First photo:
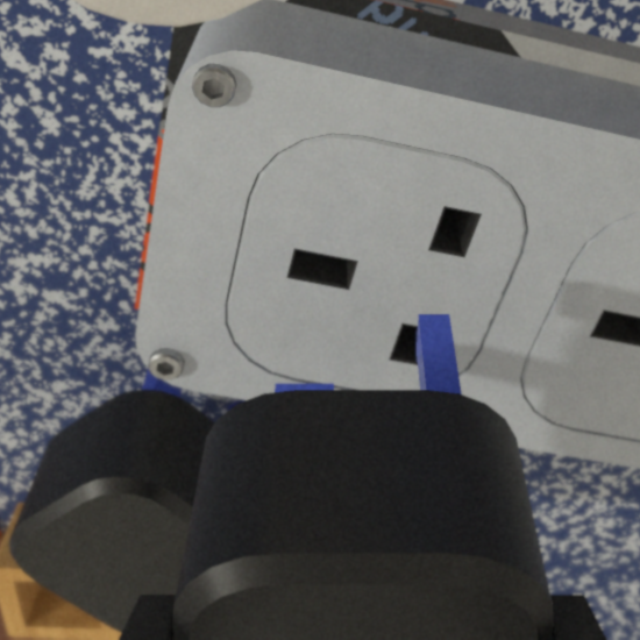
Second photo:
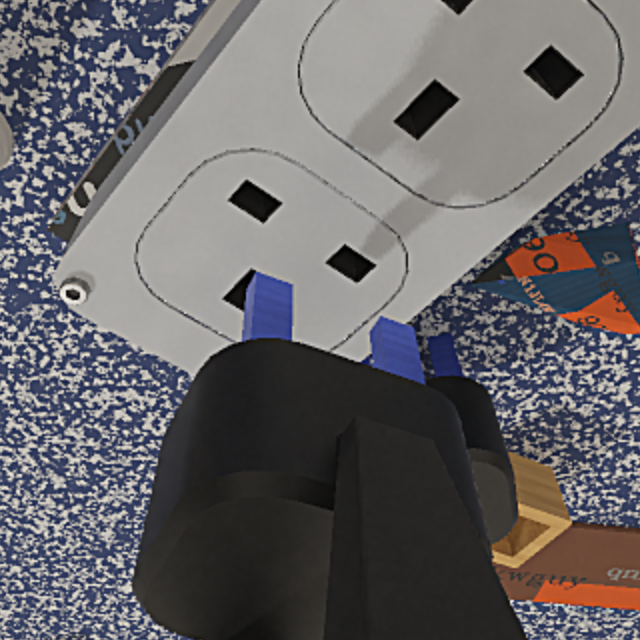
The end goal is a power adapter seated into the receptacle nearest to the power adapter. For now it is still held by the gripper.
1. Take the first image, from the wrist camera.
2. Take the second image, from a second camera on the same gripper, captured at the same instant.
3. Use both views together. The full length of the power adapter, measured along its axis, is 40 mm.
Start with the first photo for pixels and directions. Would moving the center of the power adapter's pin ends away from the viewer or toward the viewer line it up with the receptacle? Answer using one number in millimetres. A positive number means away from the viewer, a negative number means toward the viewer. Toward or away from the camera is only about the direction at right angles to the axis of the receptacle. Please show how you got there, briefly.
The first photo: leading end at (359, 391), receptacle at (371, 279)
The second photo: leading end at (307, 345), receptacle at (272, 266)
Let g be the gap along the axis, d the offset away from the first photo's camera, and s the offset to the right in the first photo
s ≈ -2.0 mm
In the first photo it looks 15.4 mm out along the axis: 0.61 g + 0.79 d + 0.01 s = 15.4
In the second photo it looks 6.7 mm across the axis (right is positive): 0.94 d + 0.33 s = 6.7
Solving: g = 15.1 mm, d = 7.8 mm
=> -7.8
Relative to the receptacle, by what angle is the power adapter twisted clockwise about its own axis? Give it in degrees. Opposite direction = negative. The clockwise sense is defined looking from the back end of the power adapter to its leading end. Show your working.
Across its leading end, its midline runs from (276, 391) to (442, 391)
Matched to the receptacle, that would run from (277, 376) to (439, 405)
So it's rolled about 14° anticlockwise
=> -14
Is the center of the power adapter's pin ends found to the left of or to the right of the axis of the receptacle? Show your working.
Leading end at (359, 391), receptacle at (371, 279)
Gap along the axis ≈ 15.0 mm
Pushed straight in, it lands at (358, 320)
Its miss has a component of 13.3 px to the left
Scale that way ≈ 6.61 px/mm
Offset = 13.3 / 6.61 = 2.0 mm
=> Left
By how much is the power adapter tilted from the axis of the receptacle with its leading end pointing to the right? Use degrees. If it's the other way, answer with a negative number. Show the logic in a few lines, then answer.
Leading end at (359, 391)
30 mm back along its center line: (361, 594)
If it were straight, that would be at (361, 594)
The difference has a component of 0.0 px to the left
At about 9.32 px/mm, that's 0.0 / 9.32 = 0.0 mm
Its back end leans asin(0.0 / 30) = 0° that way
=> 0
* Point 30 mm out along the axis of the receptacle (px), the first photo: (376, 434)
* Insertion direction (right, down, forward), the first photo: [0.00, -0.52, 0.85]
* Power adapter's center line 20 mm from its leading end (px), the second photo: (308, 446)
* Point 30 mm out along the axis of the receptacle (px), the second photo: (264, 394)
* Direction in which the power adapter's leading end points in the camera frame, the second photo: [0.00, -0.52, 0.85]
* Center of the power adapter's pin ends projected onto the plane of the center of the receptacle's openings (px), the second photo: (306, 287)
